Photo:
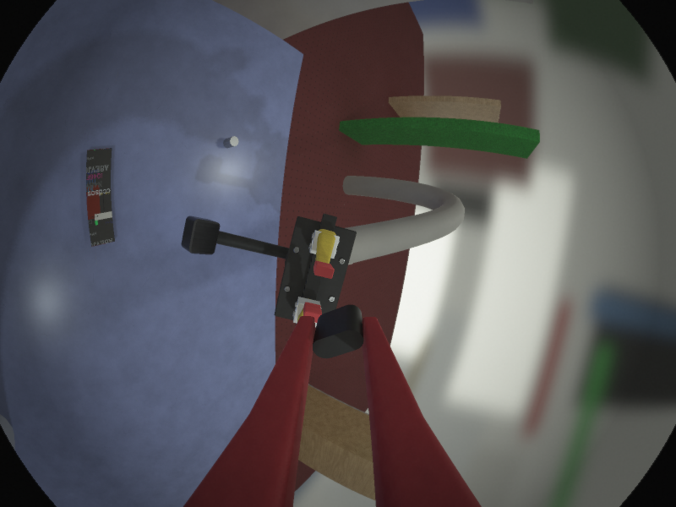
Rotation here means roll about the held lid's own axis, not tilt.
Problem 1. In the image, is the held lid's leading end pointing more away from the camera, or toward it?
away
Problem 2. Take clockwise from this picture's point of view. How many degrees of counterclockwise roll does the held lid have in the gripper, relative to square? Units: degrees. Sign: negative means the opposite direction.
26
